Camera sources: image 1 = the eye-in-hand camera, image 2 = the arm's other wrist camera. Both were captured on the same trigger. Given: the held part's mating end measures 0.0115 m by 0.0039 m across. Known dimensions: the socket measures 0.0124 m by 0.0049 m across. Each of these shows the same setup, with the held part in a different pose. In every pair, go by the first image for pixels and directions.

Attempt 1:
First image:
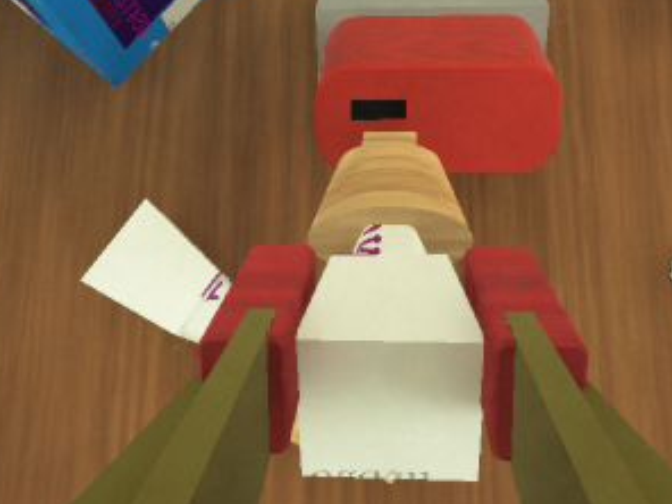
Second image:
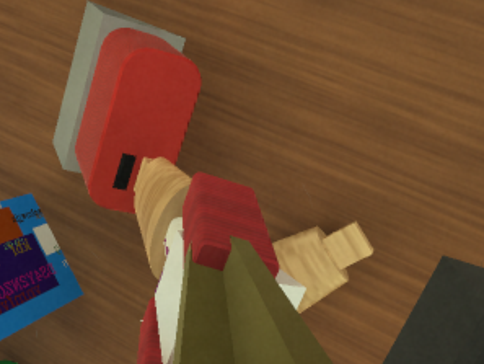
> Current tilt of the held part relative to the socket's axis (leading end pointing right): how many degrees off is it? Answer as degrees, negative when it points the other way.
0.0

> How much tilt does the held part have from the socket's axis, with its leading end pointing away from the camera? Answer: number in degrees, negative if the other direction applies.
0.0
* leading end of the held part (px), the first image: (389, 139)
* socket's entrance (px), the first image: (378, 109)
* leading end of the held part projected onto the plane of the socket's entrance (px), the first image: (389, 129)

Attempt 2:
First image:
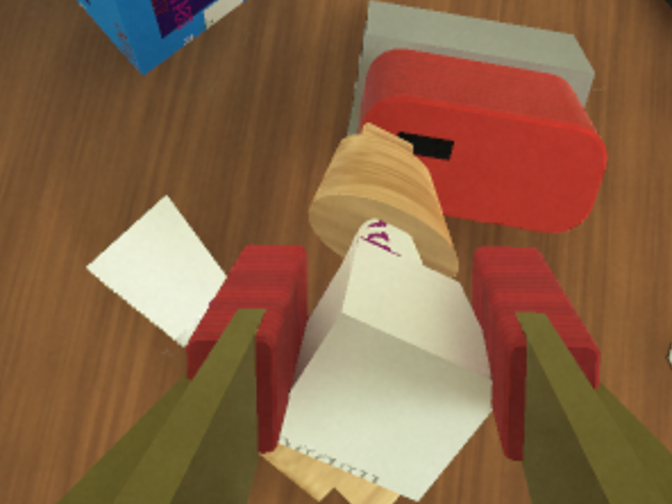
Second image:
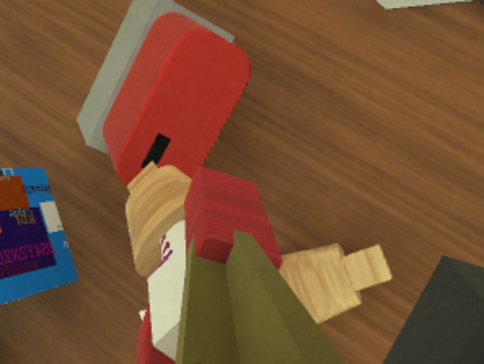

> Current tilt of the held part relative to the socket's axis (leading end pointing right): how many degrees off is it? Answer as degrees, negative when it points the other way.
-0.1

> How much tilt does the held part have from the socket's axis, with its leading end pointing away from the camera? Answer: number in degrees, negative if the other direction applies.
-2.3
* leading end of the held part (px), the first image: (385, 139)
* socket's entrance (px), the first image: (424, 146)
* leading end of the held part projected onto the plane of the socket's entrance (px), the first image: (385, 139)

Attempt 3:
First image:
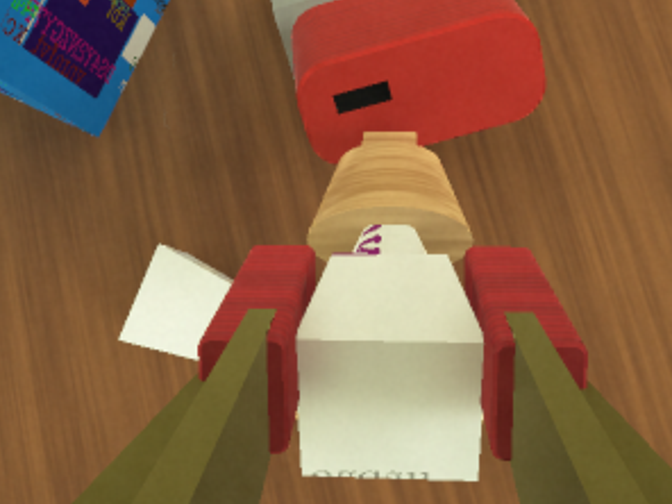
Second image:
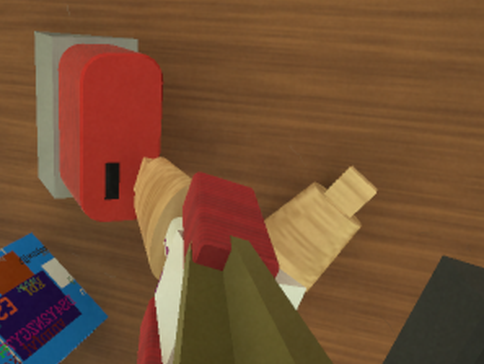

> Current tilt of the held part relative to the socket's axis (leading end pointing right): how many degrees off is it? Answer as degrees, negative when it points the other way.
+6.7

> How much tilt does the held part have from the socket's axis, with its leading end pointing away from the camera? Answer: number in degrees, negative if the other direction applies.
+4.9
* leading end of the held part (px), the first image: (389, 139)
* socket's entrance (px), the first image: (362, 97)
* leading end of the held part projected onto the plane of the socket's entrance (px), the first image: (386, 129)

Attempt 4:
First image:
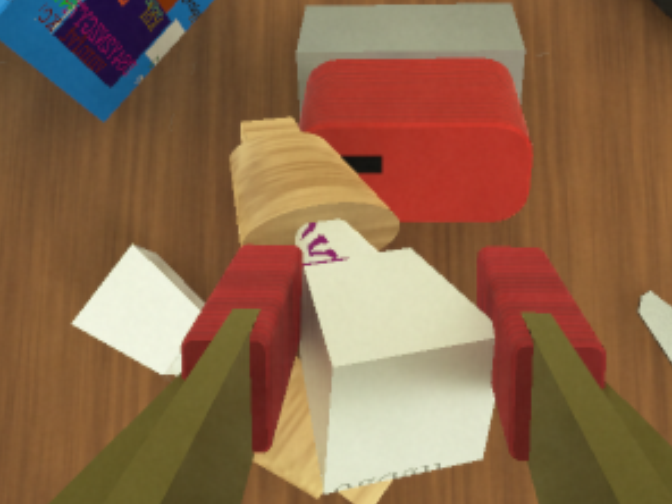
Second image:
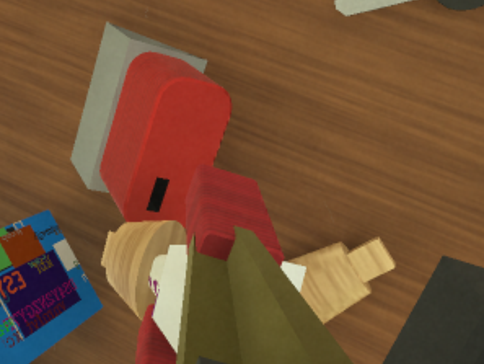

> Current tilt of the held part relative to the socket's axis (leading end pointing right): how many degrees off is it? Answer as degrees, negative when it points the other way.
-20.5
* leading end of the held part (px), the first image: (266, 127)
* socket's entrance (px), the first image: (355, 164)
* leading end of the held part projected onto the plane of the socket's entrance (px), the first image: (270, 111)

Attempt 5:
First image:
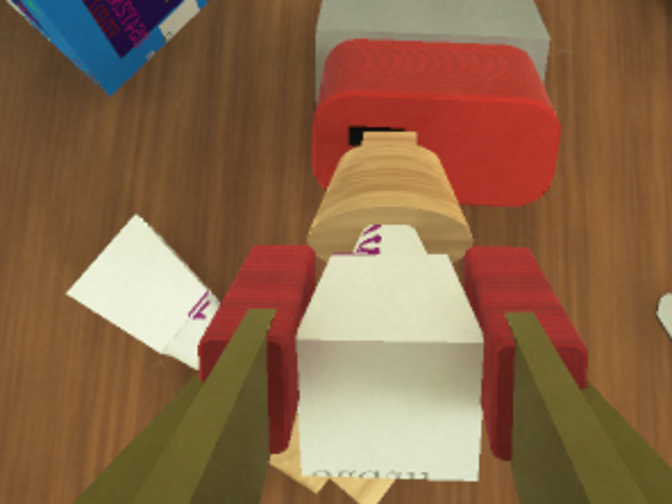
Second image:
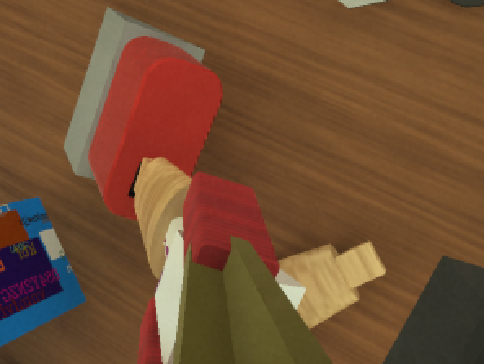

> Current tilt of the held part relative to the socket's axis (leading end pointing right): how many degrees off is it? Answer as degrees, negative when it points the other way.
0.0

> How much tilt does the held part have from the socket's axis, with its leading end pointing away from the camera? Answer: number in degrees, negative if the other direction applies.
0.0
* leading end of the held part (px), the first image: (389, 139)
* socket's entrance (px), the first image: (376, 137)
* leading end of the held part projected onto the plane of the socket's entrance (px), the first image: (389, 136)

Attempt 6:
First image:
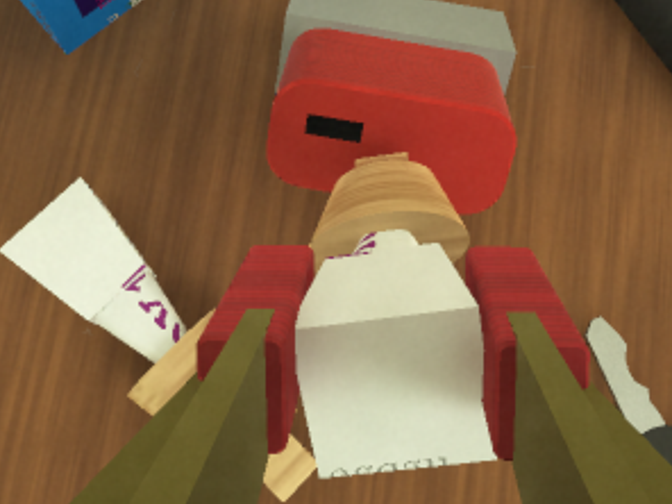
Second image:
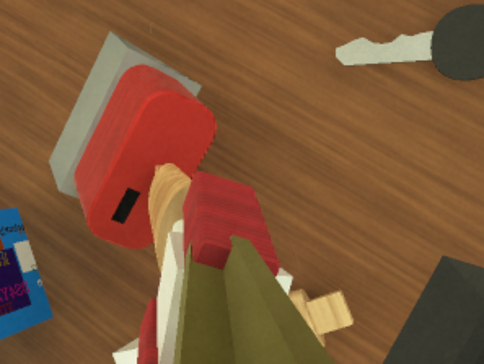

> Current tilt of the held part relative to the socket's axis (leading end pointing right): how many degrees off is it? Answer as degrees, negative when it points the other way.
-1.1

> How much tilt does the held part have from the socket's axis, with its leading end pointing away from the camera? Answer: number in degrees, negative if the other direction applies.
+5.8
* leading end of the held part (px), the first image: (382, 163)
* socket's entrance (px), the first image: (334, 128)
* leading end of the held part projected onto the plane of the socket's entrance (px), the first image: (382, 162)
